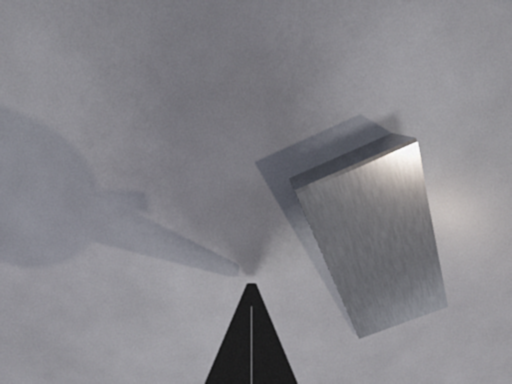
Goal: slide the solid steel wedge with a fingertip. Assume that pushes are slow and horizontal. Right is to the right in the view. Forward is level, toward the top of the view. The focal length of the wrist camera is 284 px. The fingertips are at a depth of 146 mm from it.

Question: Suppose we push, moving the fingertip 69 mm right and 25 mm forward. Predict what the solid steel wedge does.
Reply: It slides, and turns counterclockwise by about 20° (seen from above).
